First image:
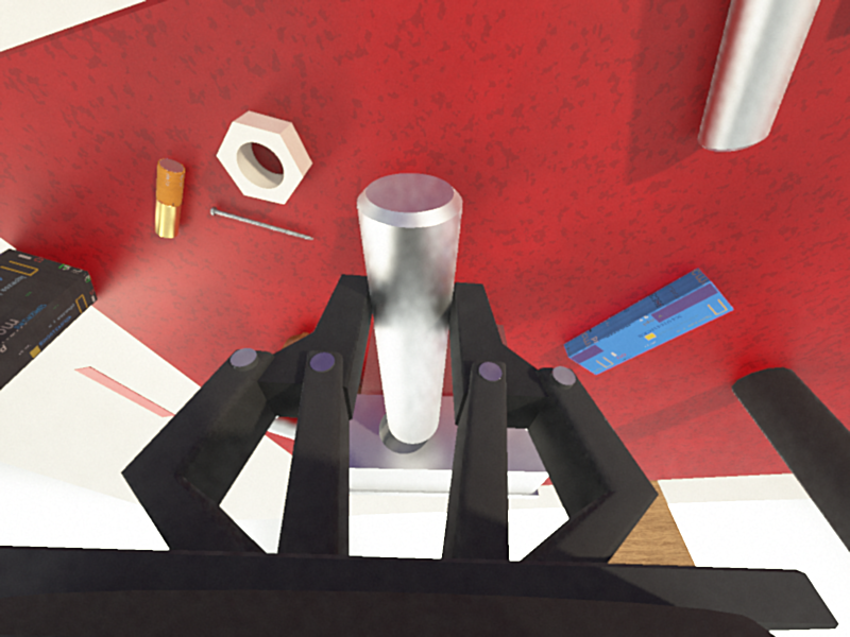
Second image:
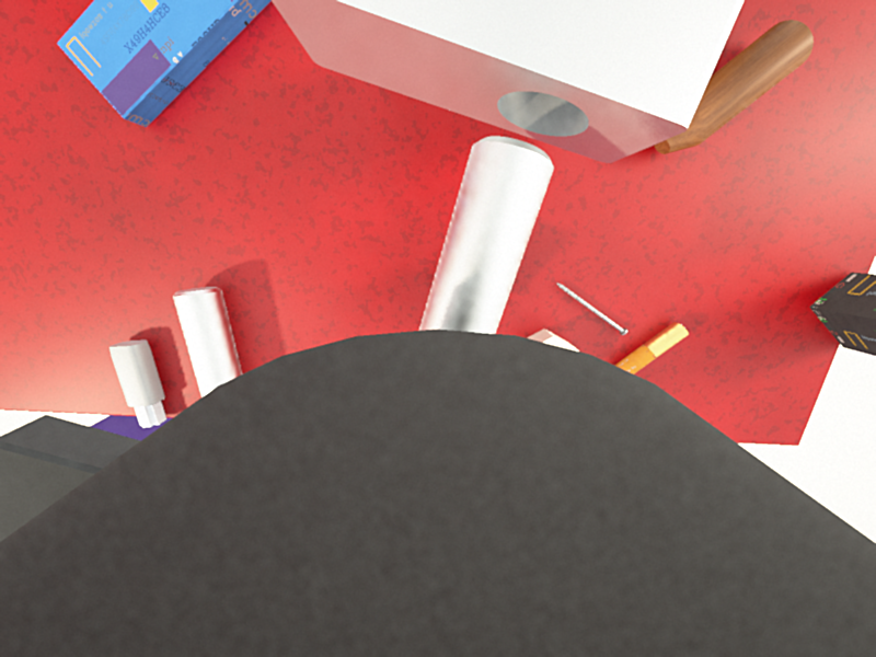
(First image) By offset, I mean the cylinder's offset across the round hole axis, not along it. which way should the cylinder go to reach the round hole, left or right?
left
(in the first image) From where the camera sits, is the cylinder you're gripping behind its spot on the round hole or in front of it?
In front
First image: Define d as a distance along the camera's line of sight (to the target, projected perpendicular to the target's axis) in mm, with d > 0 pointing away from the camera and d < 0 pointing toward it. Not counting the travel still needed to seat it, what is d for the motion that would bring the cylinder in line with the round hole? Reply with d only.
1.5
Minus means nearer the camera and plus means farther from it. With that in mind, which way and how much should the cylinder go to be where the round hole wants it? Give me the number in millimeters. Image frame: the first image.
+1.5 mm
